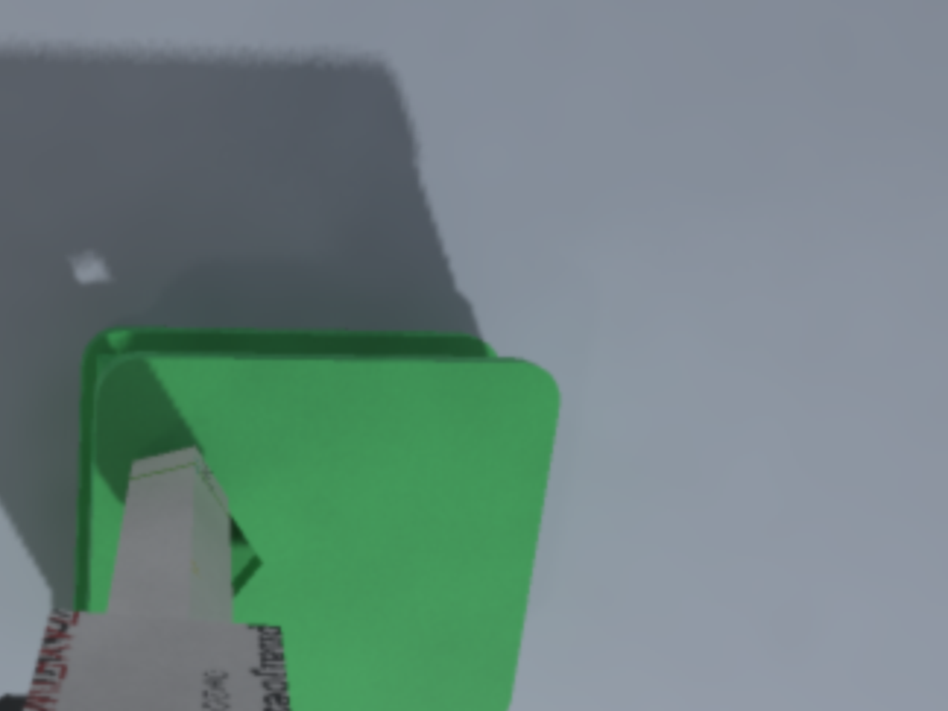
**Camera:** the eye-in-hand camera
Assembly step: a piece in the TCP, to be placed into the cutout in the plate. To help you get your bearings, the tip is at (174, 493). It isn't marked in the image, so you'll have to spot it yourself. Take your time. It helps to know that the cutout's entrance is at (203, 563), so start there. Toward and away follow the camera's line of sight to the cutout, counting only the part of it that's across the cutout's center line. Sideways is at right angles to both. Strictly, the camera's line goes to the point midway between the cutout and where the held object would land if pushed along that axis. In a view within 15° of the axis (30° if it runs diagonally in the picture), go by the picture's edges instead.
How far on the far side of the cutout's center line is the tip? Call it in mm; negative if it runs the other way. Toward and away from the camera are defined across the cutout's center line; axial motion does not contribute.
-12
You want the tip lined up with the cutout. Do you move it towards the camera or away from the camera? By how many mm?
away, 12 mm
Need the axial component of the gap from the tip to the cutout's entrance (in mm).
2 mm
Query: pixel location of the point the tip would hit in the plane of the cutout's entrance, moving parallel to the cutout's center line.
(172, 489)
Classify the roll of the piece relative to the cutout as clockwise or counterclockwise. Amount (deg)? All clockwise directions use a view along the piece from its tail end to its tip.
clockwise, 1 degree
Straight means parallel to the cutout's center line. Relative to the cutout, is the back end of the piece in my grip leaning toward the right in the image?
No
